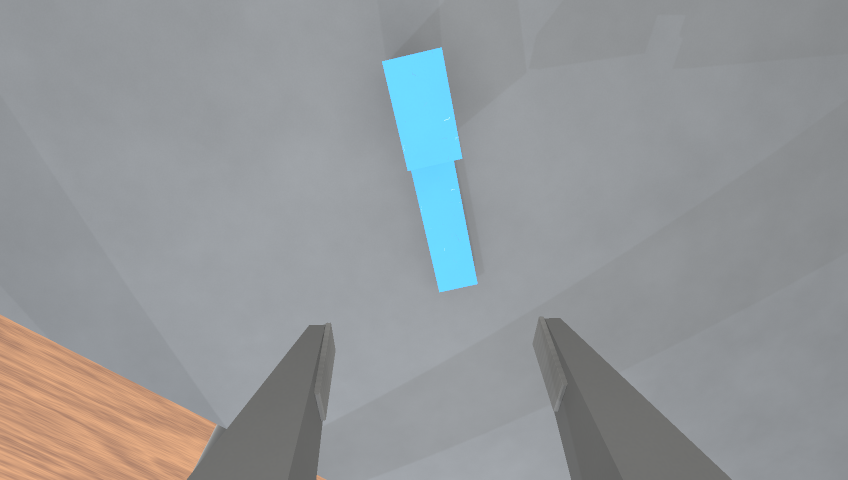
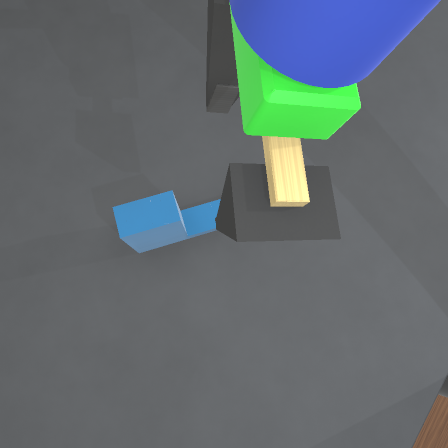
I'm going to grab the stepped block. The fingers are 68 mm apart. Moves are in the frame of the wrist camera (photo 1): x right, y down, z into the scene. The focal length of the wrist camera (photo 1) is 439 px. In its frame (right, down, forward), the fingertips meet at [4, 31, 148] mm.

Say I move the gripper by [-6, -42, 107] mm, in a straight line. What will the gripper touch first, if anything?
Nothing

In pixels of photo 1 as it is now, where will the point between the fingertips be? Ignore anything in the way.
[420, 220]

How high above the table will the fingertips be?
44 mm
